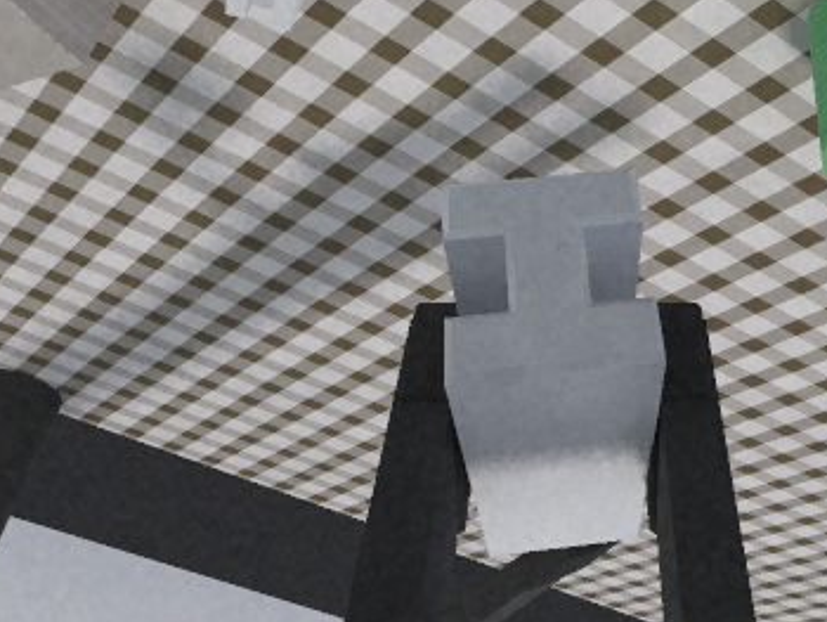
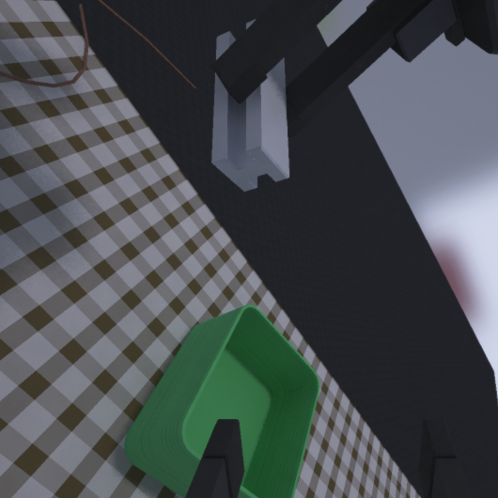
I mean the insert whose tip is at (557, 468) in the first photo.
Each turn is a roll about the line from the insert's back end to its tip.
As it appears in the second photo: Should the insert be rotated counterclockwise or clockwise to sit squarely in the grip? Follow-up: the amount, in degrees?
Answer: 6.1° counterclockwise
